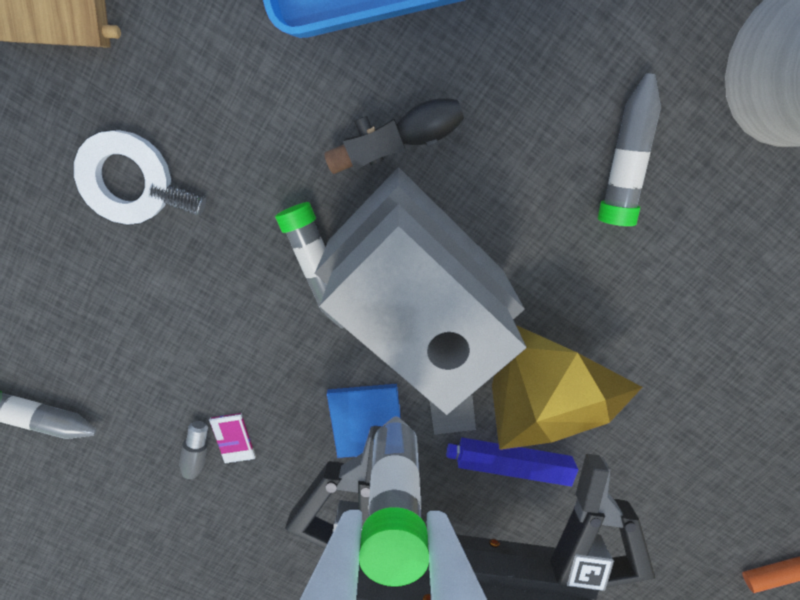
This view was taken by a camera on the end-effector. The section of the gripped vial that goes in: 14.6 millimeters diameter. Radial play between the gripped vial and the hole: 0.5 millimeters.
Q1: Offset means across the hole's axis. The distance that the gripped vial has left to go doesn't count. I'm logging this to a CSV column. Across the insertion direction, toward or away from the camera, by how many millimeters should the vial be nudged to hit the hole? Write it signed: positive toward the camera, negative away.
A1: 21.2
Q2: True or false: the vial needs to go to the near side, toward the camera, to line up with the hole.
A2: True
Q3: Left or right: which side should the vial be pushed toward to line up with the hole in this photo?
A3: right
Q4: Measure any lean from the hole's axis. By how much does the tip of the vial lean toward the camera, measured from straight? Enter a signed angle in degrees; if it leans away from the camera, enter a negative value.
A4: -3°
